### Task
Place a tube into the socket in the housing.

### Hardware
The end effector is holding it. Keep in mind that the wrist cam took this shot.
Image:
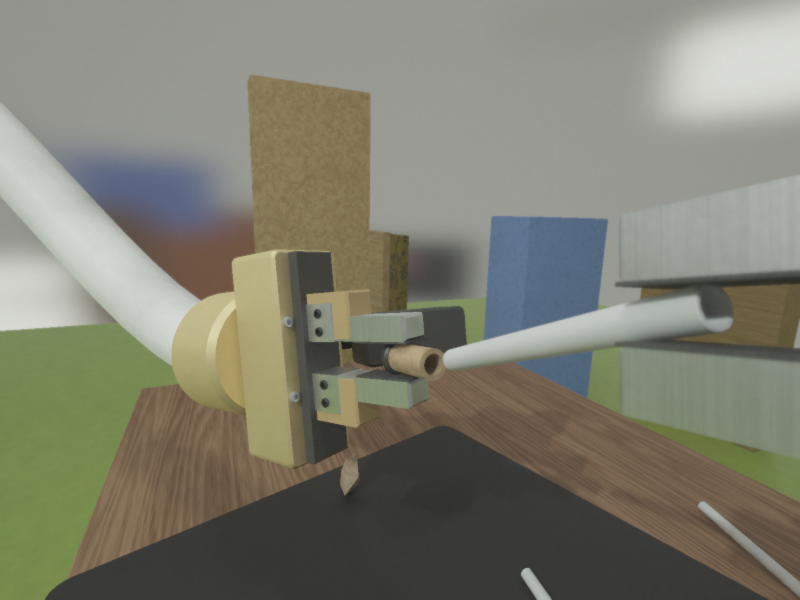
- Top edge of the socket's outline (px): (435, 353)
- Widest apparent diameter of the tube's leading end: 22 px
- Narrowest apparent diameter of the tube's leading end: 19 px
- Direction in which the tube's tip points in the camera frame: [-0.30, 0.22, 0.93]
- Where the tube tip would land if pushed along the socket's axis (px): (436, 356)
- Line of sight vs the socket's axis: 34°
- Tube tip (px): (453, 359)
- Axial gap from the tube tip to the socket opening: 10.2 mm
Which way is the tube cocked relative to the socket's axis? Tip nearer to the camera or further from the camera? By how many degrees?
13° further
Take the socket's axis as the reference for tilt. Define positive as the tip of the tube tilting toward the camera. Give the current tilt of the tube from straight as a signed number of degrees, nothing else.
-13
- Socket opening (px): (433, 364)
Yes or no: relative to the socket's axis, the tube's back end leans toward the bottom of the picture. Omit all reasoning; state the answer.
No
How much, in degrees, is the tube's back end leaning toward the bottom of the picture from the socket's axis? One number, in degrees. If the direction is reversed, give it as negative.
-9
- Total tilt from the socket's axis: 16°
